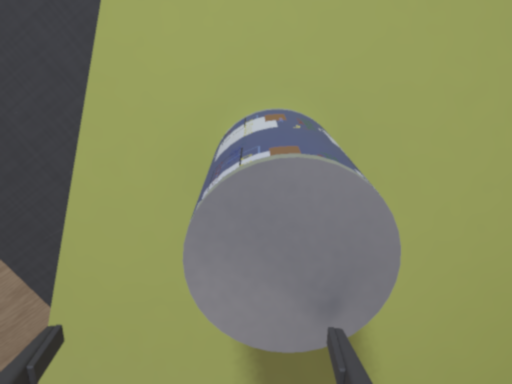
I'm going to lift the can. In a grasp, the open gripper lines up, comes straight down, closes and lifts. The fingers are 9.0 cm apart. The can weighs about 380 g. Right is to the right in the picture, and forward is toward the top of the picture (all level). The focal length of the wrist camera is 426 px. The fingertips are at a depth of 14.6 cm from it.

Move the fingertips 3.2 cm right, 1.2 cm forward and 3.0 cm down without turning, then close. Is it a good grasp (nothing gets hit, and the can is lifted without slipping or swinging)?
Yes.

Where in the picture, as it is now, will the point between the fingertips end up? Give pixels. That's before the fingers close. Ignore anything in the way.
[282, 260]

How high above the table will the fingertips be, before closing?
8.6 cm

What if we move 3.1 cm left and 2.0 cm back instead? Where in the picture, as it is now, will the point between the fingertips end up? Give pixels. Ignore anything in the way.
[111, 380]

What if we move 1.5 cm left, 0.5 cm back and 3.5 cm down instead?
[171, 290]

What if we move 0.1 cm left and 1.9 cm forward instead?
[189, 286]

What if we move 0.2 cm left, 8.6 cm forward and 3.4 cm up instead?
[142, 85]
